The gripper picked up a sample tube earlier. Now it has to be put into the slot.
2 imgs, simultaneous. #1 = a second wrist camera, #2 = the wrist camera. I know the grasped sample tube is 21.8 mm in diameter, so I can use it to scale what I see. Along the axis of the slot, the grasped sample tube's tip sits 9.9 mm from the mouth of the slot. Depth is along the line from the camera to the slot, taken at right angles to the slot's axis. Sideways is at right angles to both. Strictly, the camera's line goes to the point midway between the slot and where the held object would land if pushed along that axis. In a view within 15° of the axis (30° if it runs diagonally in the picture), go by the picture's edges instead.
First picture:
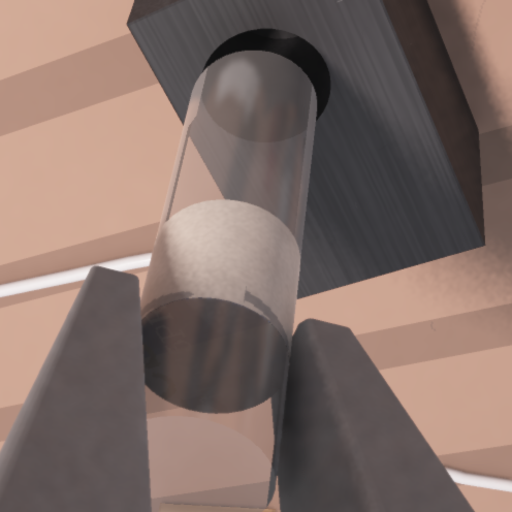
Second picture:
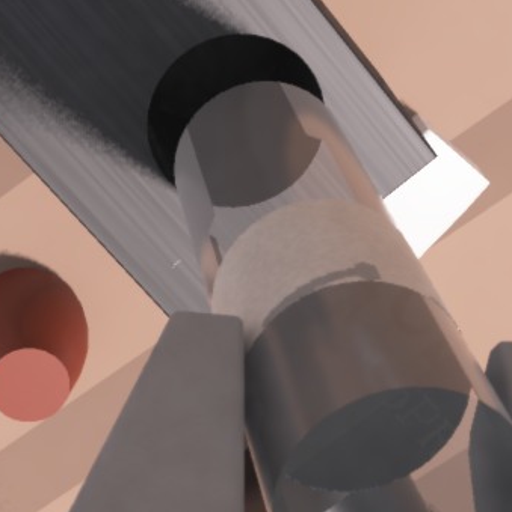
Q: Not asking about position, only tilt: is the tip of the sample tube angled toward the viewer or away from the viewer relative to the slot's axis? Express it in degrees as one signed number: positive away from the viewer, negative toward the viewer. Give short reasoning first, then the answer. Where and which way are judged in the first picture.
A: Tip at (253, 103)
50 mm back along its center line: (220, 288)
If it were straight, that would be at (220, 288)
The difference has a component of 0.0 px toward the viewer
At about 5.24 px/mm, that's 0.0 / 5.24 = 0.0 mm
Its tail end leans asin(0.0 / 50) = 0° that way
Final answer: 0
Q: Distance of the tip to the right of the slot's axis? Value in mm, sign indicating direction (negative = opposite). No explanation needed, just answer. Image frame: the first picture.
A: -1.5
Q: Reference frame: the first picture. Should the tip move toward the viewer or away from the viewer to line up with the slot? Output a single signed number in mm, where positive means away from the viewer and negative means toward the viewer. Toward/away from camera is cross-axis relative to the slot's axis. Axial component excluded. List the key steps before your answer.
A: The first picture: tip at (253, 103), slot at (264, 87)
The second picture: tip at (259, 163), slot at (236, 122)
Let g be the gap along the axis, d the offset away from the first picture's camera, and s the offset to the right in the first picture
s ≈ -1.5 mm
In the first picture it looks 2.9 mm out along the axis: 0.52 g + 0.86 d + 0.01 s = 2.9
In the second picture it looks 5.9 mm out along the axis: 0.32 g - 0.91 d - 0.25 s = 5.9
Solving: g = 9.9 mm, d = -2.6 mm
Final answer: 2.6
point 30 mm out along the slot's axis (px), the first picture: (248, 184)
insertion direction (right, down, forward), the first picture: [0.23, -0.70, 0.67]
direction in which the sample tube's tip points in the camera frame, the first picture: [0.23, -0.70, 0.67]
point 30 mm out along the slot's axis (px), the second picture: (268, 201)
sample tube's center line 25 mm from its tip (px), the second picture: (289, 235)
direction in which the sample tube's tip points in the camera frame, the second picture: [-0.04, -0.48, 0.87]
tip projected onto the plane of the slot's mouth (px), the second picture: (249, 139)
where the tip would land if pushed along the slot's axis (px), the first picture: (258, 74)
